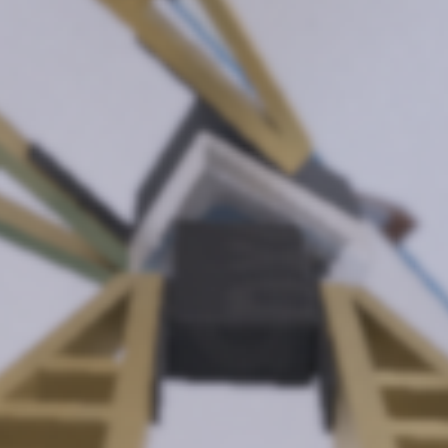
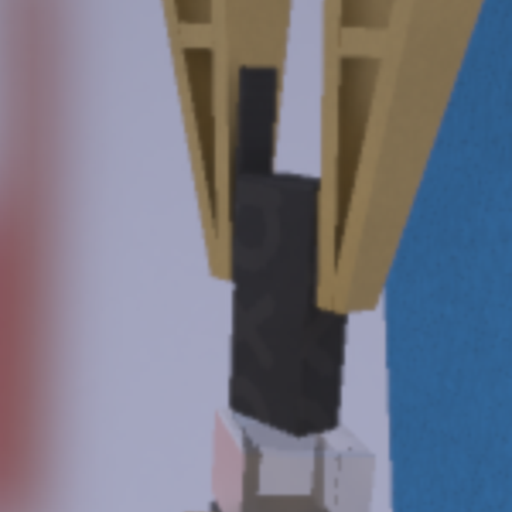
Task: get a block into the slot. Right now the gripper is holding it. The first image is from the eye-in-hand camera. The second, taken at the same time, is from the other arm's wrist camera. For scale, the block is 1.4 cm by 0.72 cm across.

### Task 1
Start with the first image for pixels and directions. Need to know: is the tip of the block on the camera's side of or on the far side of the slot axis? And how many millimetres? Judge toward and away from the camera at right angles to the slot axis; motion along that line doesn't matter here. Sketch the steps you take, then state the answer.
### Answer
The first image: tip at (237, 251), slot at (253, 273)
The second image: tip at (282, 420), slot at (290, 428)
Let g be the gap along the axis, d the offset away from the first image's camera, and s the offset to the right in the first image
s ≈ -1.5 mm
In the first image it looks -2.7 mm out along the axis: 0.39 g + 0.92 d + 0.01 s = -2.7
In the second image it looks 1.0 mm out along the axis: 0.97 g + 0.2 d + 0.15 s = 1.0
Solving: g = 2.0 mm, d = -3.8 mm
So: 3.8 mm to the camera's side

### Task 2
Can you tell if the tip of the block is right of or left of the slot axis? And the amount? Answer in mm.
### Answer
1.5 mm left

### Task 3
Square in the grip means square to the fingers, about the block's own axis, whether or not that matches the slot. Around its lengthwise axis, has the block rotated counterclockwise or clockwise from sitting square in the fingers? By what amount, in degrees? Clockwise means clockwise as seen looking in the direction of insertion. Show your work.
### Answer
Across its tip, its midline runs from (179, 248) to (295, 253)
Square in the fingers, that would run from (179, 248) to (295, 253)
So it's rolled about 0°
So: 0°

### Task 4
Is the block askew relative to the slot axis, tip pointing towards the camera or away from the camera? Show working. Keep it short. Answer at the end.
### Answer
Tip at (237, 251)
20 mm back along its center line: (240, 318)
If it were straight, that would be at (246, 327)
The difference has a component of 9.4 px towards the camera
At about 9.15 px/mm, that's 9.4 / 9.15 = 1.0 mm
Its rear end leans asin(1.0 / 20) = 3° that way, so its tip points away from the camera
So: Away

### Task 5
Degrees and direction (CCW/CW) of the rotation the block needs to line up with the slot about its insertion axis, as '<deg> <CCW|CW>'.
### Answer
29 CW

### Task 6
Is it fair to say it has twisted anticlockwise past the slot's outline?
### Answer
Yes
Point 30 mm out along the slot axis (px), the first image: (270, 396)
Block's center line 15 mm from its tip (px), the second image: (289, 300)
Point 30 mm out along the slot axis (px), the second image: (309, 184)
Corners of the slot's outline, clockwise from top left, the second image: (241, 412), (313, 413), (345, 446), (265, 446)
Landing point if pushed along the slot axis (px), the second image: (281, 435)
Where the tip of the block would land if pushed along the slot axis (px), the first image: (236, 244)
